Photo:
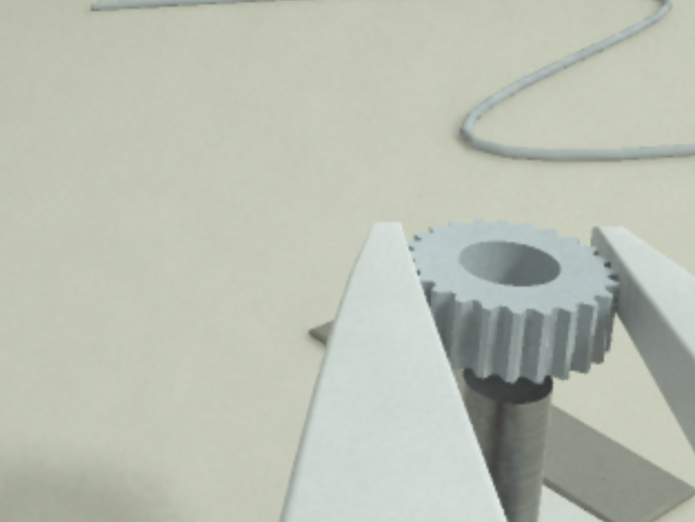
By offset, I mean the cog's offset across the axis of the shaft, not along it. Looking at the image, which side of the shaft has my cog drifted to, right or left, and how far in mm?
Left, 1.2 mm
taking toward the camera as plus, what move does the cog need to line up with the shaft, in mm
+2.2 mm
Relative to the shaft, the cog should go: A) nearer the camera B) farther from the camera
A
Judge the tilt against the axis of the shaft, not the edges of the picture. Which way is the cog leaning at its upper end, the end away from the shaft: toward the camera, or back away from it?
Back away from it
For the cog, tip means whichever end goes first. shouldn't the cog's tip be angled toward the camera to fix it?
no
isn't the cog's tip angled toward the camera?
yes
